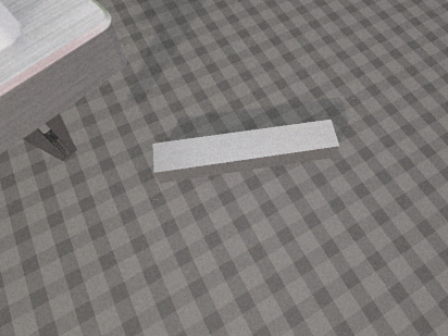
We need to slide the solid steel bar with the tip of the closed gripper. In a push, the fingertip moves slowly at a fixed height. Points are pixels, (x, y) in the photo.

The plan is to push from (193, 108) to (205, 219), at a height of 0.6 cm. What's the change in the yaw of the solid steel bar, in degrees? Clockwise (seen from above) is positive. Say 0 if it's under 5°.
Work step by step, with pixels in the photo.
In the photo, it goes mostly down.
The center of mass is at (246, 150).
The push's line passes left of the center of mass.
Pushing down, left of the center of mass, turns it counterclockwise.
Answer: -44
